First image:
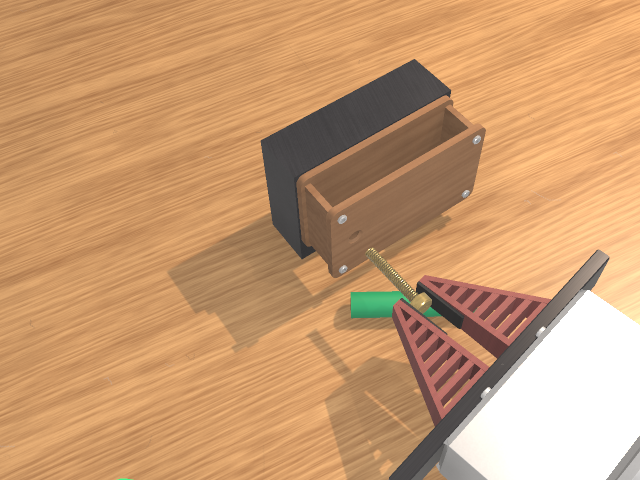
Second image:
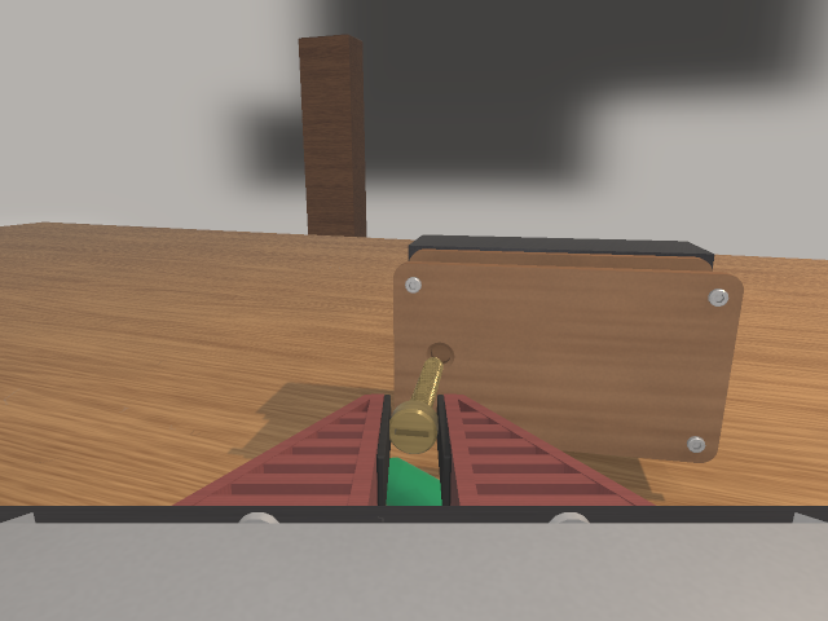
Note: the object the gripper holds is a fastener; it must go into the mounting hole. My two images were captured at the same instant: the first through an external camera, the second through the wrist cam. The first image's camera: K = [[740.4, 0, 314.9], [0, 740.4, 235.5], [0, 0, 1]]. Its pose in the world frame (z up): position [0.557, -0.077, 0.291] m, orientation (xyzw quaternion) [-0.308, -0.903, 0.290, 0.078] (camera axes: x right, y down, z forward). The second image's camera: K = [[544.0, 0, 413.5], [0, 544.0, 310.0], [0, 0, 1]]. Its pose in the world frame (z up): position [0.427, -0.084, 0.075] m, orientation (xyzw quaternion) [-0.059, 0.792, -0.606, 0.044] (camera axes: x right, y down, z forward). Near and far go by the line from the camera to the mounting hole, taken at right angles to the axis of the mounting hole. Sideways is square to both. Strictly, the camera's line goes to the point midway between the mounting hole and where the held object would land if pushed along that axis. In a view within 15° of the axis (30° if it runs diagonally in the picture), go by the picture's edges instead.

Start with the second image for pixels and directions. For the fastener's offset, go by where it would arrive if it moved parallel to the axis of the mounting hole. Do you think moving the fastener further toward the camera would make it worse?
Yes
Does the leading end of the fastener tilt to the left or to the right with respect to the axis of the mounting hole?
left
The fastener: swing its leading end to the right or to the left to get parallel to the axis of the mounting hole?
right
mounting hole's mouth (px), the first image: [355, 236]
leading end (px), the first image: [369, 251]
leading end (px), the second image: [433, 366]
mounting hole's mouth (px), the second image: [440, 356]
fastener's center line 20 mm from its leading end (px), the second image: [422, 399]
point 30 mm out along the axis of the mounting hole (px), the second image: [420, 402]
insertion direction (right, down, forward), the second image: [0.18, -0.26, 0.95]
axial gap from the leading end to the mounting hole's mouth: 10.2 mm
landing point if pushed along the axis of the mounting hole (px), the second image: [439, 352]
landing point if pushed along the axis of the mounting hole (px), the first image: [355, 235]
